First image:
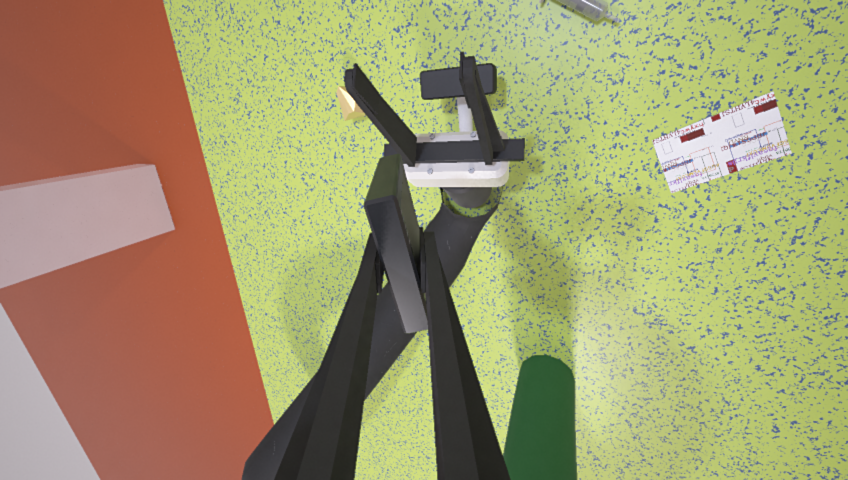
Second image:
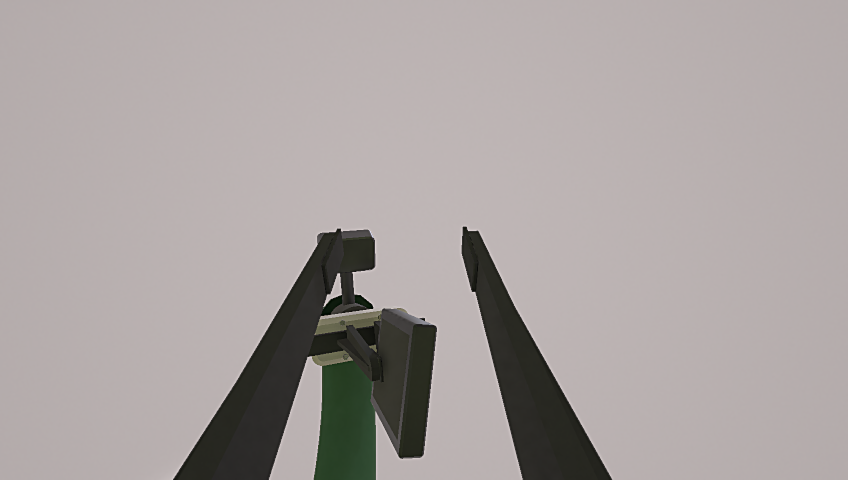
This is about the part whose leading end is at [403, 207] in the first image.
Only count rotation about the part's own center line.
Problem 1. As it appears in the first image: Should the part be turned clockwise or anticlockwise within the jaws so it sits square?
Clockwise
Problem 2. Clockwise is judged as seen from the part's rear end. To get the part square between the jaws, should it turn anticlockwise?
No
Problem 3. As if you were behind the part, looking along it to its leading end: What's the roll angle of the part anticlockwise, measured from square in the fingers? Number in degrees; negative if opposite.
13
